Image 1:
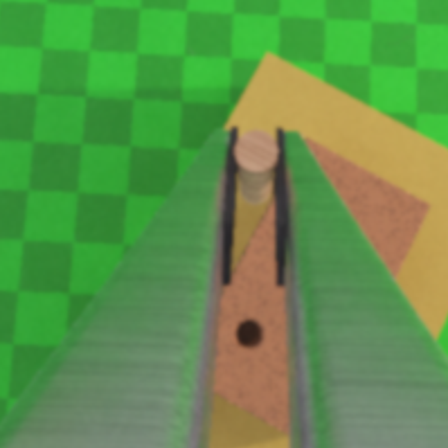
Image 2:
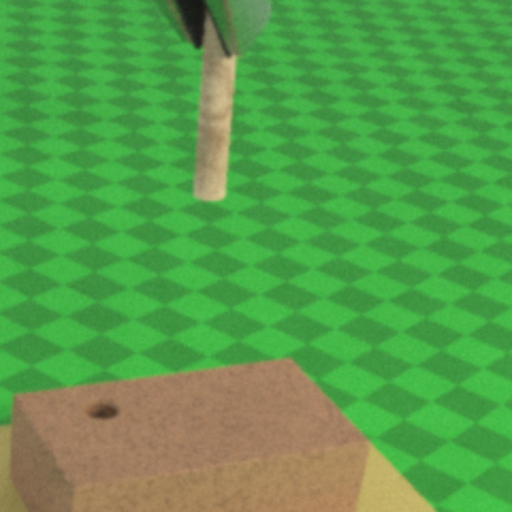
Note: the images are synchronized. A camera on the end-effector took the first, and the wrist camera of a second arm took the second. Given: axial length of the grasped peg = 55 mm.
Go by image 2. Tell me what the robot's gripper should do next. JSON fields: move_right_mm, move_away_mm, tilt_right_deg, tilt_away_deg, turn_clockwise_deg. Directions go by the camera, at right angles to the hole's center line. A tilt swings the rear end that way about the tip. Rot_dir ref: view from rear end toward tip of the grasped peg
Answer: {"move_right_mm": -19.1, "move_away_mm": -28.2, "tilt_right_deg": 3, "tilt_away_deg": -2, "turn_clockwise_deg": 0}
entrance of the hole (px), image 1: (249, 334)
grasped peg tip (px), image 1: (255, 188)
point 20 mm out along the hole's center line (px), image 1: (253, 338)
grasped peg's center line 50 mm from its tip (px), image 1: (256, 155)
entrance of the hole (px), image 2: (101, 409)
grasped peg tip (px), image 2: (209, 195)
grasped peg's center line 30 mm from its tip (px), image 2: (219, 57)
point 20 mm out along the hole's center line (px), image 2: (108, 330)
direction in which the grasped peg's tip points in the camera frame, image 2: [-0.04, 0.81, 0.59]
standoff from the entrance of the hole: 41.3 mm
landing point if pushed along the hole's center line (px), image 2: (188, 357)
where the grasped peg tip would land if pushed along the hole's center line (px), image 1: (246, 205)

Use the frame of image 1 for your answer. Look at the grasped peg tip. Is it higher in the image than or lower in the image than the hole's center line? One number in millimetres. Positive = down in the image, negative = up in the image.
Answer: -34.0

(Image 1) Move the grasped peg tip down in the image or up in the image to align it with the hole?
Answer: down
